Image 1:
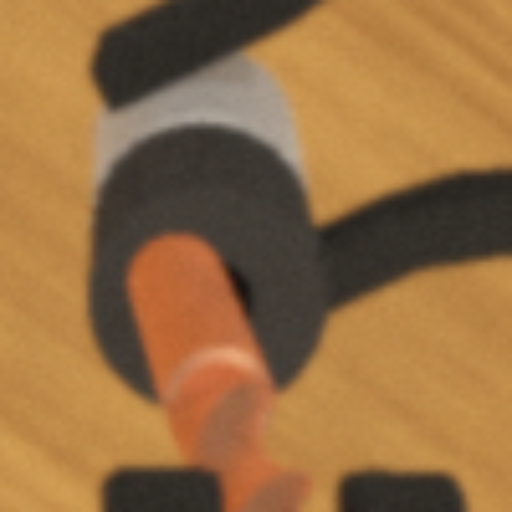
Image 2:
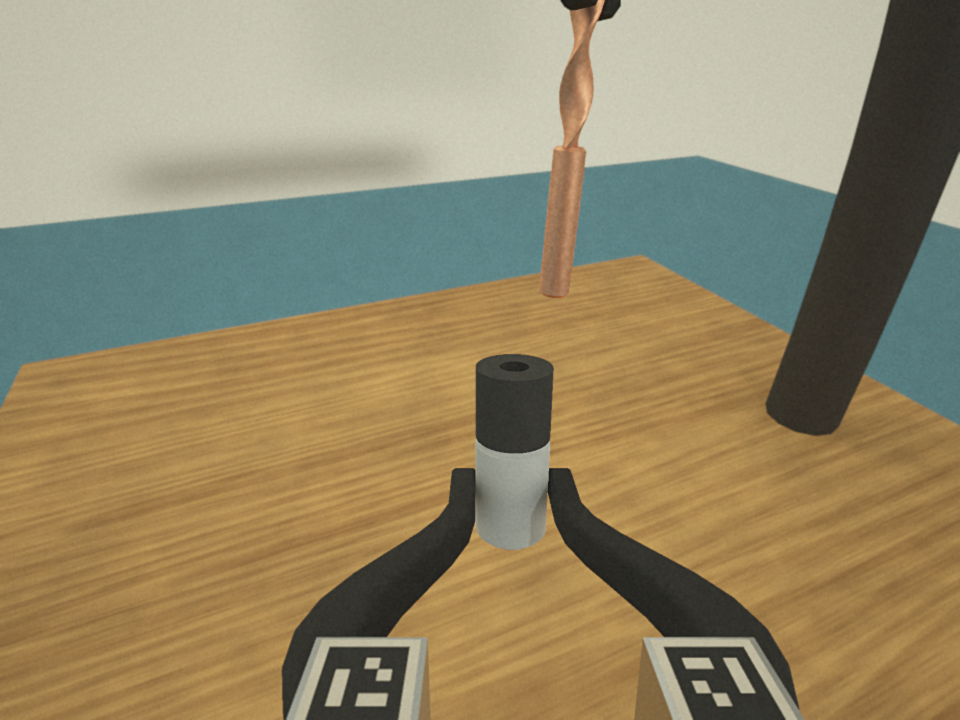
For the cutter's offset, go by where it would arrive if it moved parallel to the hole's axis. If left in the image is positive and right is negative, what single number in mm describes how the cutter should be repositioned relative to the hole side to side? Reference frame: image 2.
+8.8 mm

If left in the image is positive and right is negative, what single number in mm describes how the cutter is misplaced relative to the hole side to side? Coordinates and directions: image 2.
-8.8 mm

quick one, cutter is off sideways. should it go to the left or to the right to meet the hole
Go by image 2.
to the left

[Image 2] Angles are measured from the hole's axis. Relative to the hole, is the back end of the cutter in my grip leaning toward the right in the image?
Yes

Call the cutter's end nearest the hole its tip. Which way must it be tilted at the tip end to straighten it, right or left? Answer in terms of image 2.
right

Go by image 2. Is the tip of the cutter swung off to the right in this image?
No.

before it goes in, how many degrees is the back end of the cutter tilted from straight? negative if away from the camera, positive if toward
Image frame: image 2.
+6°

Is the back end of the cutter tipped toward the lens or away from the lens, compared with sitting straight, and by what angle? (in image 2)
Toward the lens, 6°
